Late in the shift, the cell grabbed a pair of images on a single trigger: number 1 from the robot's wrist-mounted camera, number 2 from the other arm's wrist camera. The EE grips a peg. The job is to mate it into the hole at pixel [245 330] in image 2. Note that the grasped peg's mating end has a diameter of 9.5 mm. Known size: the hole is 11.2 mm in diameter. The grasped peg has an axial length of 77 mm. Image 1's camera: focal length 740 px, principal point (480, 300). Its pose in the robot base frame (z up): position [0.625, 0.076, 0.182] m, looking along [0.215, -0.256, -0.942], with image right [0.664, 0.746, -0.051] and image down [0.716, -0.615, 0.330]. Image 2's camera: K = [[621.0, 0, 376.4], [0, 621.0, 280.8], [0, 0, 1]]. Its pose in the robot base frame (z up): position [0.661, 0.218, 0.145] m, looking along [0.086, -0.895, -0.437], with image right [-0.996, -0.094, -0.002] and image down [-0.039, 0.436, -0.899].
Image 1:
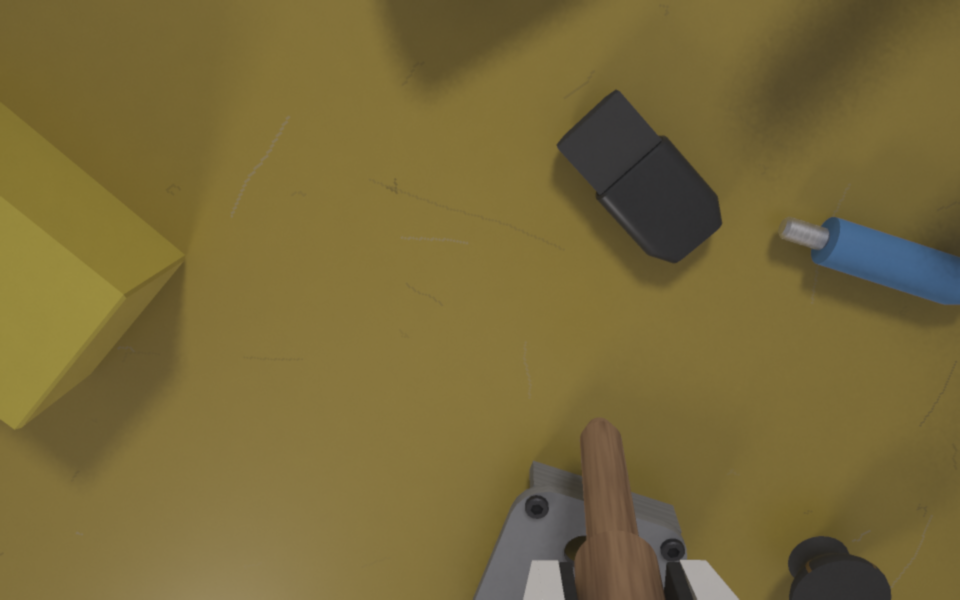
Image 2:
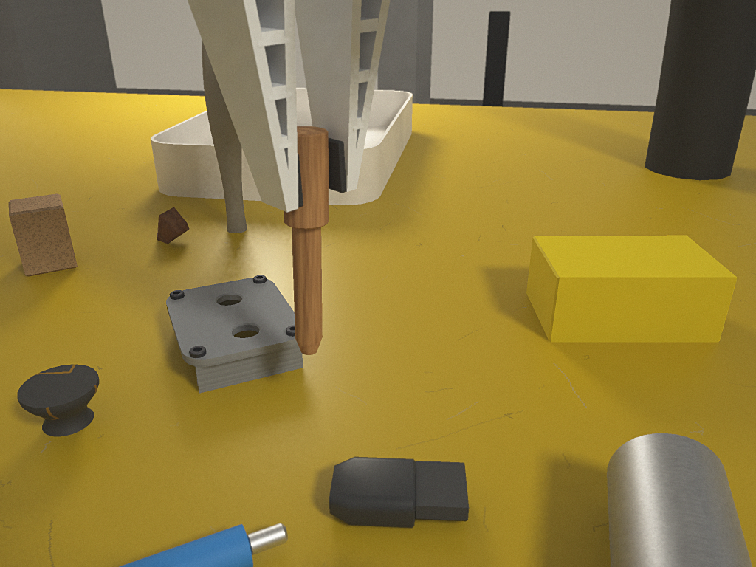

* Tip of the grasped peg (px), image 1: (599, 428)
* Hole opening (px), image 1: (584, 554)
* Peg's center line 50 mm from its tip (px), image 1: (616, 571)
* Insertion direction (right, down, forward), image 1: [0.05, -0.33, 0.94]
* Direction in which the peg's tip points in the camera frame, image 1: [0.09, -0.33, 0.94]
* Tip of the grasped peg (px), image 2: (309, 350)
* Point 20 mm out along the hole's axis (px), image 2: (240, 286)
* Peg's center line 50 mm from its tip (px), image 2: (306, 216)
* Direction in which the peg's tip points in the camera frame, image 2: [-0.03, 0.91, 0.41]
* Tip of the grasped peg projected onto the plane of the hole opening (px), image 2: (310, 375)
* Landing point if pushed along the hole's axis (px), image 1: (594, 407)
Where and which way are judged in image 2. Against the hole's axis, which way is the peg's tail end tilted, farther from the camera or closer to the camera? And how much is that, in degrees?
Farther, 1°
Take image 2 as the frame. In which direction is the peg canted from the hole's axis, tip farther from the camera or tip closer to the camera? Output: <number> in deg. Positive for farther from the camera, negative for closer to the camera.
-1
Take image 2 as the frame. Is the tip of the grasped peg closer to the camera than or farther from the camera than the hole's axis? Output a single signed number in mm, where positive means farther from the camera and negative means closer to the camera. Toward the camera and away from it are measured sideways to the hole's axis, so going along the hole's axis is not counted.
-37.7
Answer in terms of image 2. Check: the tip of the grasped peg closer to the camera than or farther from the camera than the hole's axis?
Closer
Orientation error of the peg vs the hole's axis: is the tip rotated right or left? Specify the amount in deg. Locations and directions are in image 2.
Left, 2°
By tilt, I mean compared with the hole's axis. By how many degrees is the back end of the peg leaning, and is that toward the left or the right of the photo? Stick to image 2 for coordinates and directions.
2°, toward the right.
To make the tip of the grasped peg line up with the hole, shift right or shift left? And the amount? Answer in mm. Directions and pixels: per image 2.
Left, 23.1 mm
